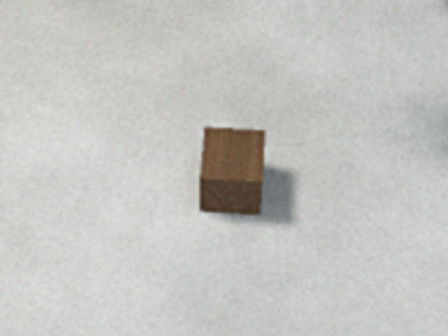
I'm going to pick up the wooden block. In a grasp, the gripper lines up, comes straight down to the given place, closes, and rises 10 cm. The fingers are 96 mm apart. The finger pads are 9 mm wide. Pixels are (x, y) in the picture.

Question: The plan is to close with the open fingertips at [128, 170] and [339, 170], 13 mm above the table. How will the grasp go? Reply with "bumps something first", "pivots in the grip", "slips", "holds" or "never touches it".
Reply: holds
